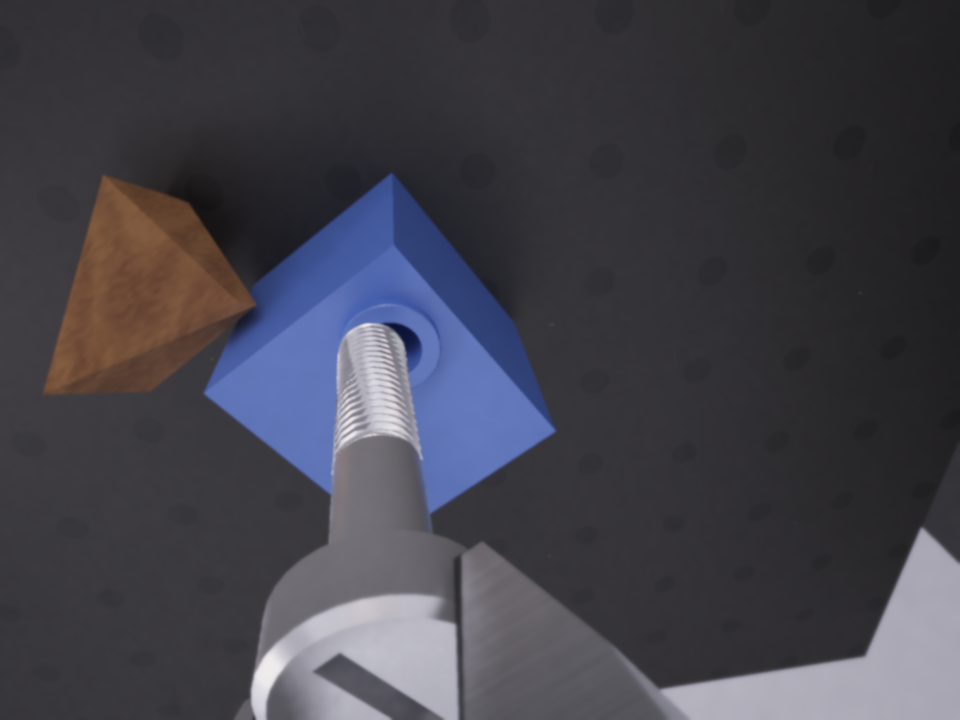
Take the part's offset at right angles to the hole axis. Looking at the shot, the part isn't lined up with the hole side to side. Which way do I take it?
Right

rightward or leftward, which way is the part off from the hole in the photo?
leftward

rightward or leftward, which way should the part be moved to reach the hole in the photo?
rightward

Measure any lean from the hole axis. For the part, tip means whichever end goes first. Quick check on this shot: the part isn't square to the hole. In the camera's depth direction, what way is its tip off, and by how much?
Away from the camera, 3°

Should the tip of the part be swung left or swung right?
It should be swung right.

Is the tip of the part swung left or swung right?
It's swung left.

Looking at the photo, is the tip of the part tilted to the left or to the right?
To the left.

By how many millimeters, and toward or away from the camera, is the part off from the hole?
8.6 mm toward the camera.
